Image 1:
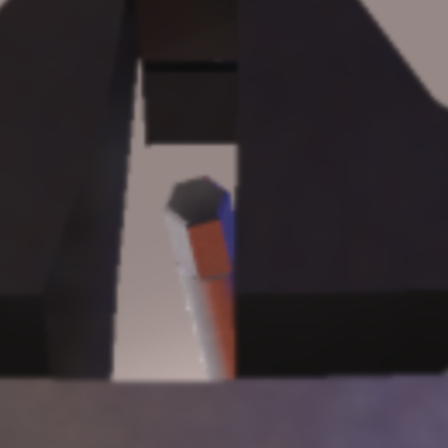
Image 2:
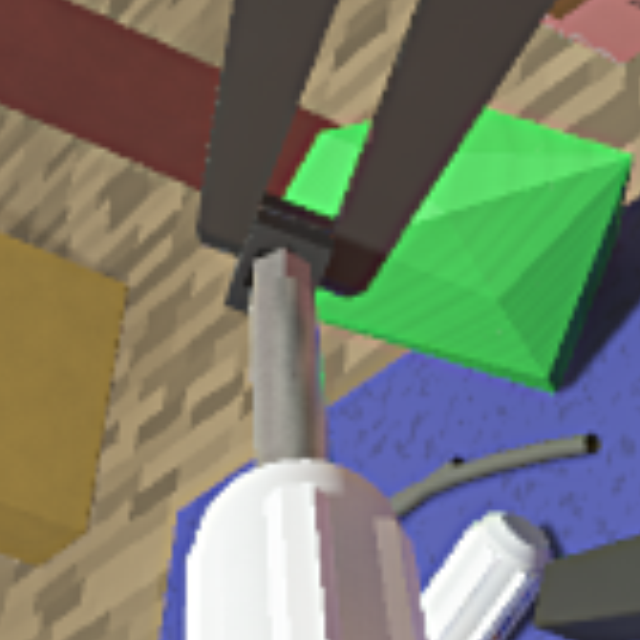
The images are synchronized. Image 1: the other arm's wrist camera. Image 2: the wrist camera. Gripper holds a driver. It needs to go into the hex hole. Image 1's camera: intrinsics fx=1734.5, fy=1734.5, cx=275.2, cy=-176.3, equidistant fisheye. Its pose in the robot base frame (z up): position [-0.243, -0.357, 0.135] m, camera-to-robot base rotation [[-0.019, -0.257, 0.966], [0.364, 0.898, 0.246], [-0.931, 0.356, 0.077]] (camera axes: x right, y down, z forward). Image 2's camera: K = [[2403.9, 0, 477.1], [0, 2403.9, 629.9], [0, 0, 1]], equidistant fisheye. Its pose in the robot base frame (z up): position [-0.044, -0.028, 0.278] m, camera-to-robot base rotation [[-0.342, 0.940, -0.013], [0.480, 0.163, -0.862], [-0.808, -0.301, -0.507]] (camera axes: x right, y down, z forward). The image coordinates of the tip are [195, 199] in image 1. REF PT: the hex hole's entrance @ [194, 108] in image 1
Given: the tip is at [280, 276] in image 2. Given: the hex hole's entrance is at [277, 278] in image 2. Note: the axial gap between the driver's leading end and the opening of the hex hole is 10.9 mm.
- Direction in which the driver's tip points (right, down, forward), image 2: [-0.10, -0.47, 0.88]
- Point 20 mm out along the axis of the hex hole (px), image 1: [200, 240]
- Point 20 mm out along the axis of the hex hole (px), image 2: [271, 314]
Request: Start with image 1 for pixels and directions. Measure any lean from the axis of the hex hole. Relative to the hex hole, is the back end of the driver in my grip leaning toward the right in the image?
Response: Yes
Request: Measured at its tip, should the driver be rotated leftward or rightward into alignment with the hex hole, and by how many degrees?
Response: Rightward, 6°
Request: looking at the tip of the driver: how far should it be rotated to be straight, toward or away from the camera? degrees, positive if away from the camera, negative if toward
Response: +6°
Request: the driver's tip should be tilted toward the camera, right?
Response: no
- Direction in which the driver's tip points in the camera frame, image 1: [-0.11, -0.76, -0.64]
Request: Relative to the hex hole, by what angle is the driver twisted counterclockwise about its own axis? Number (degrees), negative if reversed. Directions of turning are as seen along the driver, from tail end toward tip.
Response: 17
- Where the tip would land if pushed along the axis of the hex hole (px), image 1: [192, 125]
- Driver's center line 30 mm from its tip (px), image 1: [231, 349]
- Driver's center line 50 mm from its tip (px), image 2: [293, 455]
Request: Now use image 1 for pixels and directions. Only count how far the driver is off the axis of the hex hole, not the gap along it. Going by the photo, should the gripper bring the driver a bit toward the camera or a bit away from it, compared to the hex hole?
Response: A bit away from the camera, 2.5 mm.
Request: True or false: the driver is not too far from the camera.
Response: True
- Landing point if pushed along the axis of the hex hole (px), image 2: [284, 258]
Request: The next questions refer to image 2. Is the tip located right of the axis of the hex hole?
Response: Yes
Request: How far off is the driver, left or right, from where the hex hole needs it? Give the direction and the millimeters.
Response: 0.8 mm right
